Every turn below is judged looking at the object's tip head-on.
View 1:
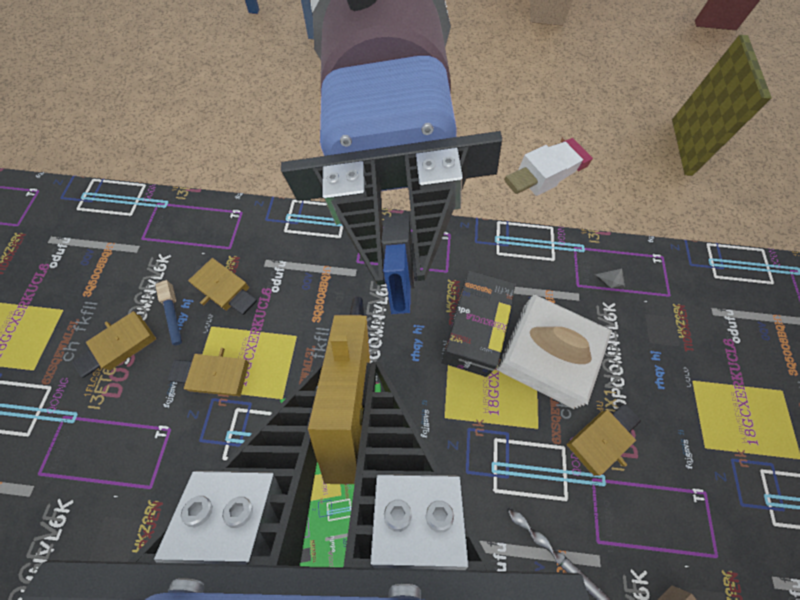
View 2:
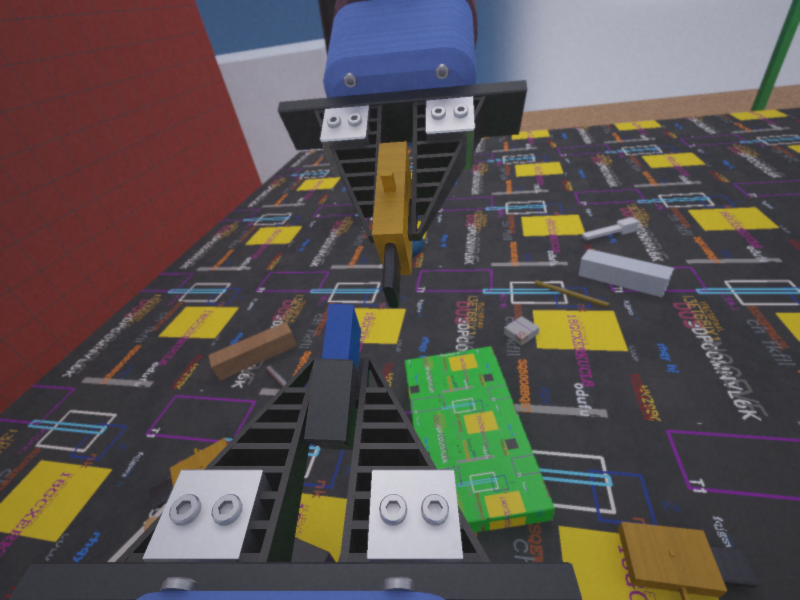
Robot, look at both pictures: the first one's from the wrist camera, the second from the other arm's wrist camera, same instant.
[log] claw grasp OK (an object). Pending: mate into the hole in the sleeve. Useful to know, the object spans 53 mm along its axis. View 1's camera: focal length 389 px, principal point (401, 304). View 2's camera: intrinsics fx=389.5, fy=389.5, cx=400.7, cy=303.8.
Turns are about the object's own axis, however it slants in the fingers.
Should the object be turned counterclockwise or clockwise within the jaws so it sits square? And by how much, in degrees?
0.0°

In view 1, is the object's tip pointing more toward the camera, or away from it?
away
